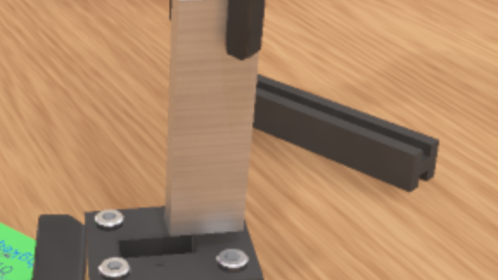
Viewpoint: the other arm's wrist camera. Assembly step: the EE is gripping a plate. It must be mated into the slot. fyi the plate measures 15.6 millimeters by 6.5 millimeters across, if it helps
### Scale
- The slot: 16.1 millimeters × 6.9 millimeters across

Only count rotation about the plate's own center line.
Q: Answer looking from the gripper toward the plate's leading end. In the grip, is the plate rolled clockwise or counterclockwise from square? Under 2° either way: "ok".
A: Clockwise
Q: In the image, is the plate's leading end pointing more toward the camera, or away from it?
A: Away
